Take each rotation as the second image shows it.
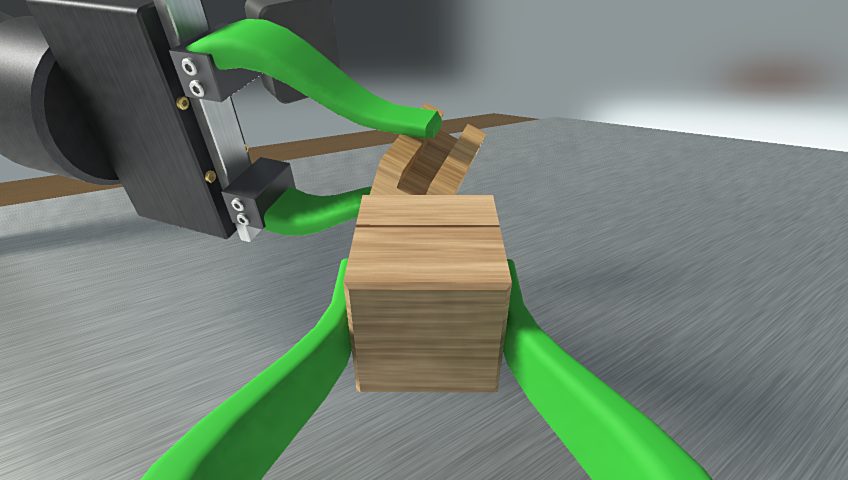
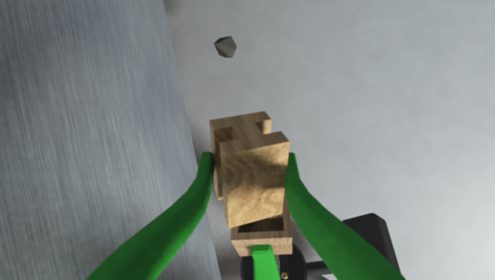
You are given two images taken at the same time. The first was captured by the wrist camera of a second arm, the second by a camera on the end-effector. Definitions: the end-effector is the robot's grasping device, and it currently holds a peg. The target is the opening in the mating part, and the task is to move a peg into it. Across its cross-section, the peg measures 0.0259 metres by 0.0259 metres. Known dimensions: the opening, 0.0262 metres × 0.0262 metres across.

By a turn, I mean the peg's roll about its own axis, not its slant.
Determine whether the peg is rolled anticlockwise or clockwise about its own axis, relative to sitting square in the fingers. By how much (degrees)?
anticlockwise, 20 deg
